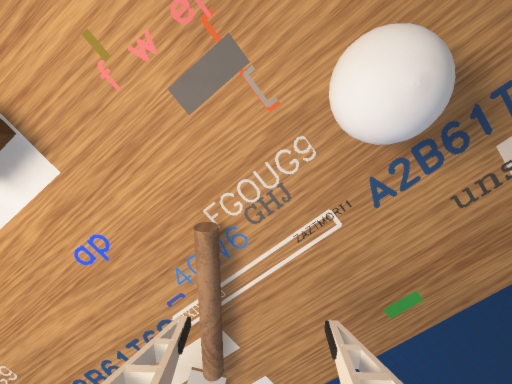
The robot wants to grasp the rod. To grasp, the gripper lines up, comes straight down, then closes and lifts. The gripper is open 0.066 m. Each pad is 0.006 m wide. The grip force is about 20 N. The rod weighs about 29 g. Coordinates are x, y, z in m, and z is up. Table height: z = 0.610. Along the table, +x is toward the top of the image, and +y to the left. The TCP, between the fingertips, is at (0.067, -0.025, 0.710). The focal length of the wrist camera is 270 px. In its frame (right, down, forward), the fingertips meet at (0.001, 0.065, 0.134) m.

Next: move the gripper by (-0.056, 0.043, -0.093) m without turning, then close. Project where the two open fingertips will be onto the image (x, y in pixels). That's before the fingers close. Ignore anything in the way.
(173, 293) and (247, 295)

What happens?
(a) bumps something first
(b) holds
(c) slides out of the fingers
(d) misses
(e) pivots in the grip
b

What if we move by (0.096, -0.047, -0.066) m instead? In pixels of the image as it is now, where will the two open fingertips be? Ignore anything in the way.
(281, 117) and (388, 119)

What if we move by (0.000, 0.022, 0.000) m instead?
(147, 320) and (280, 324)

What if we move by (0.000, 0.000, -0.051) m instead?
(210, 264) and (307, 266)

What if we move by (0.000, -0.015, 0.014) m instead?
(216, 344) and (365, 349)

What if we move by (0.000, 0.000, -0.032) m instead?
(204, 281) and (313, 285)

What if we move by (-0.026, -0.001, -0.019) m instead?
(204, 332) and (316, 335)

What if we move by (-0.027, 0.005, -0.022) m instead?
(194, 329) and (304, 332)

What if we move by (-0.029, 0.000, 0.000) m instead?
(195, 365) and (320, 369)
